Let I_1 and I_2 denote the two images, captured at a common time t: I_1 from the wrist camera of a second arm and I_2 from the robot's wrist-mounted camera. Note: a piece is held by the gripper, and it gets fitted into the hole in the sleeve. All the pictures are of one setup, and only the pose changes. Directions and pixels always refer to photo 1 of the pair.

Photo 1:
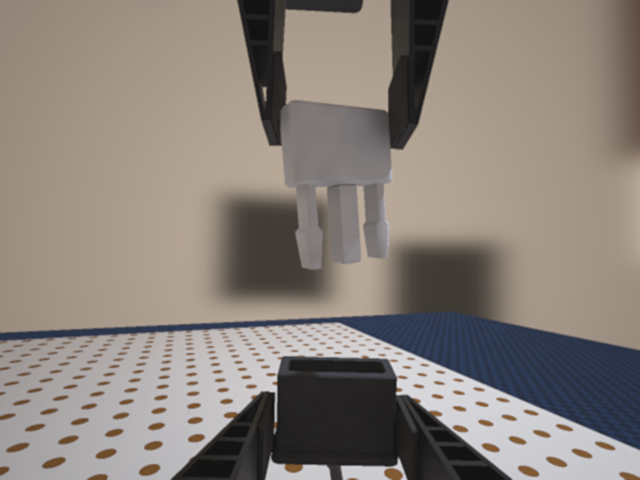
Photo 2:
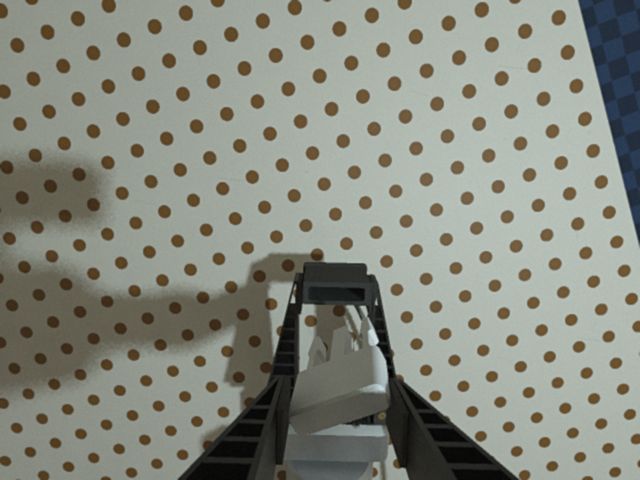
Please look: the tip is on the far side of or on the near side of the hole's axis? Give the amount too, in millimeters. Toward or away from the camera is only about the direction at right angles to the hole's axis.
3.0 mm to the near side
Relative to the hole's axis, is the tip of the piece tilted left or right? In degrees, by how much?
5.7° right
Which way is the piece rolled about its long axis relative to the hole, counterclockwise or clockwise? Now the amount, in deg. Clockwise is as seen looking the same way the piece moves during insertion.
28.5° counterclockwise
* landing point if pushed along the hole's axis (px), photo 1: (342, 370)
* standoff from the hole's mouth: 36.4 mm

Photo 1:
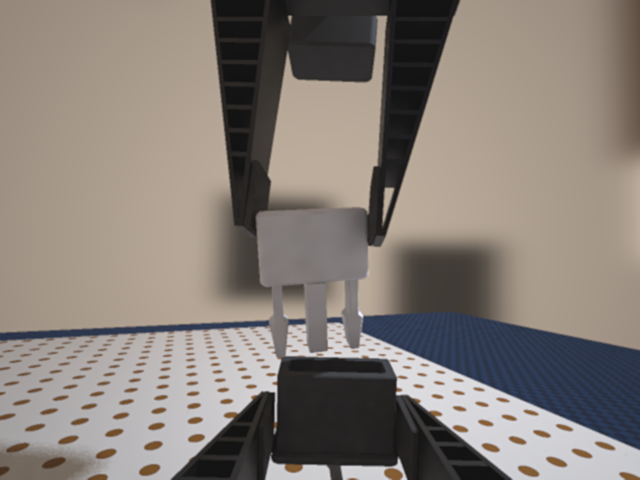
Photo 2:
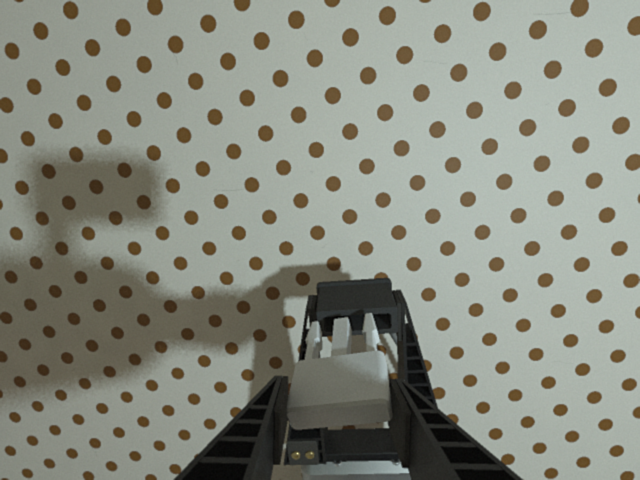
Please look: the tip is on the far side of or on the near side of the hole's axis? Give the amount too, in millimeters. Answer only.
2.8 mm to the far side
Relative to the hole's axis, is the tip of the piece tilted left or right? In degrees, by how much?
3.4° right
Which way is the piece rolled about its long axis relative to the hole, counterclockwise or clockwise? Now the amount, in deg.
9.2° counterclockwise
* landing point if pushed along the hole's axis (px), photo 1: (316, 361)
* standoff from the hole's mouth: 5.1 mm
